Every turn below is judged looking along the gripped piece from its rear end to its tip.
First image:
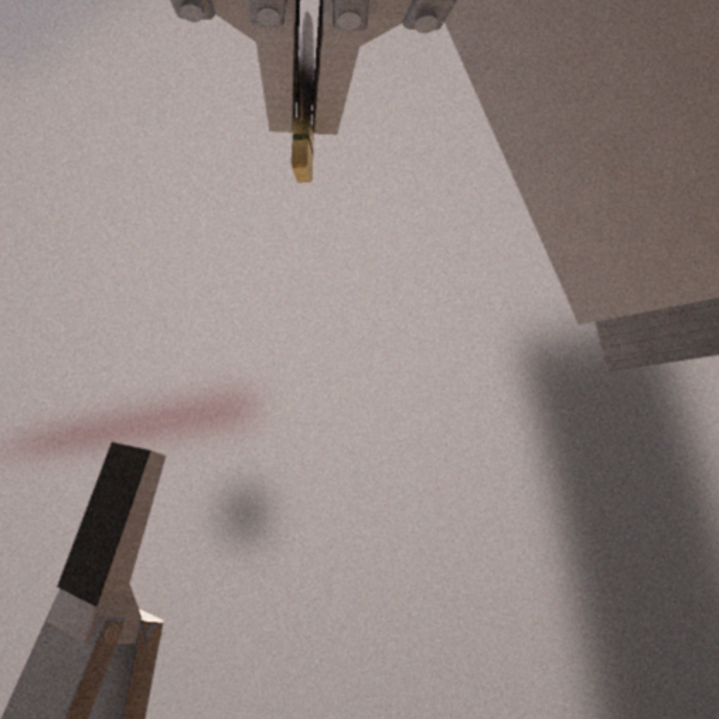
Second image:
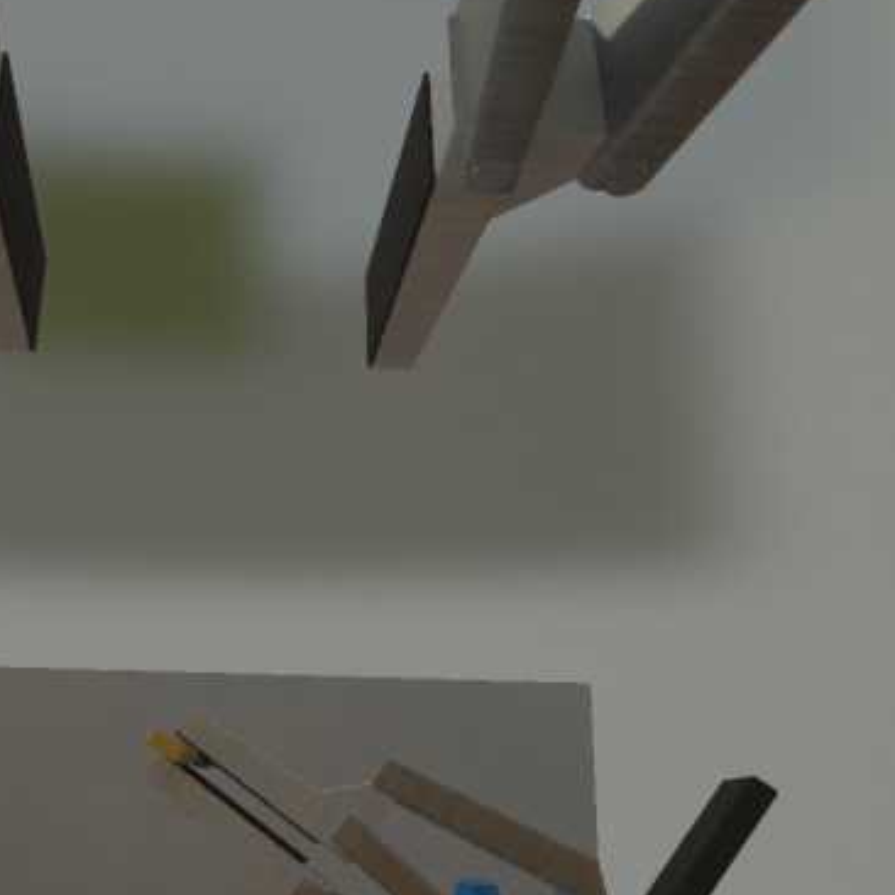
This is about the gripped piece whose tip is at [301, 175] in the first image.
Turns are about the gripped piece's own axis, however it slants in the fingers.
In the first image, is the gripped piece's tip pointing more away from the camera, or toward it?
Toward
